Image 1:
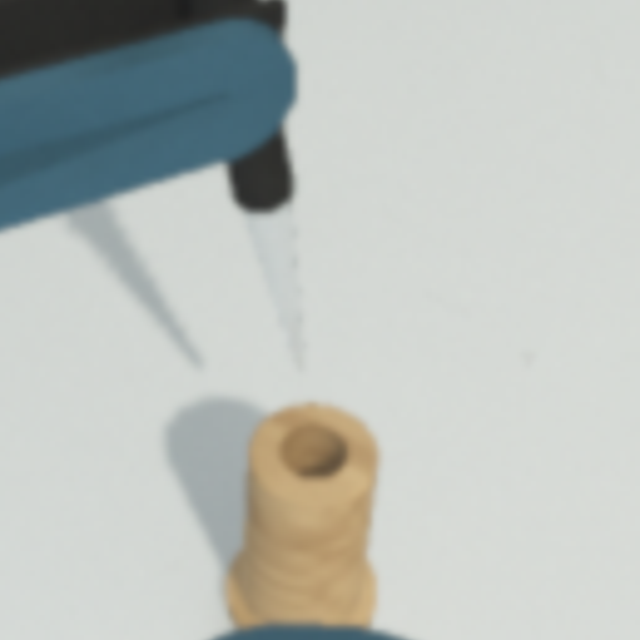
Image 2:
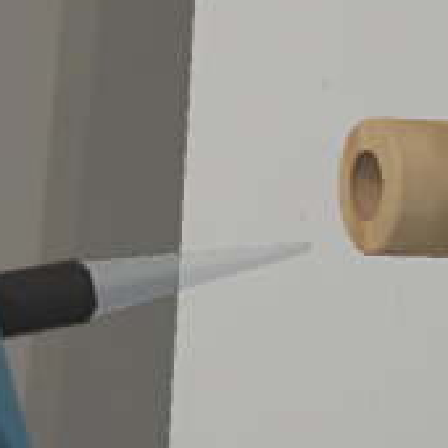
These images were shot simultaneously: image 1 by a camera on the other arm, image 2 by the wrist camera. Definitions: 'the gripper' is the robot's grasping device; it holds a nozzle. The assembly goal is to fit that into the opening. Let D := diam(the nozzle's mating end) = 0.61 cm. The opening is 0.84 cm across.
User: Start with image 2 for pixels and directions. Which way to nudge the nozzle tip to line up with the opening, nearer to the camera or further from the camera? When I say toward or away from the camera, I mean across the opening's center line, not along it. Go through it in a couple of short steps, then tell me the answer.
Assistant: Image 2: tip at (309, 246), opening at (366, 185)
Image 1: tip at (301, 368), opening at (314, 452)
Let g be the gap along the axis, d the offset away from image 2's camera, and s the offset downward in image 2
s ≈ 7.4 mm
In image 2 it looks 6.4 mm out along the axis: 0.9 g + 0.43 d - 0.01 s = 6.4
In image 1 it looks -2.5 mm across the axis (right is positive): 0.57 d - 0.82 s = -2.5
Solving: g = 4.2 mm, d = 6.3 mm
Final answer: Nearer
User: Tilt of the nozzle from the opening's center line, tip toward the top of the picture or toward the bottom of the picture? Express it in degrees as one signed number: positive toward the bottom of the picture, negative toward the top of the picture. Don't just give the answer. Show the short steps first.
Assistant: Tip at (309, 246)
30 mm back along its center line: (71, 292)
If it were straight, that would be at (63, 237)
The difference has a component of 53.5 px toward the bottom of the picture
At about 8.71 px/mm, that's 53.5 / 8.71 = 6.1 mm
Its back end leans asin(6.1 / 30) = 12° that way, so its tip points toward the top of the picture
Final answer: -12
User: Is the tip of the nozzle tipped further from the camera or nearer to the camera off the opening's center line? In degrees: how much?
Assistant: Further, 3°
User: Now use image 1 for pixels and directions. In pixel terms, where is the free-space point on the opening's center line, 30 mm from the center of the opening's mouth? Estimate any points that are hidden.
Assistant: (328, 287)
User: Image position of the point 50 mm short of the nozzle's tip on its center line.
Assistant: (233, 43)
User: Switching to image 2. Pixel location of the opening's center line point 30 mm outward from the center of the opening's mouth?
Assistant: (114, 175)
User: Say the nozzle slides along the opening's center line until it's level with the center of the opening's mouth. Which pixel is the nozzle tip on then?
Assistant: (342, 247)
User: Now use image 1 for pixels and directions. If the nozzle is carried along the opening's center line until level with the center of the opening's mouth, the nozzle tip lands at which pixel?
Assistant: (299, 390)
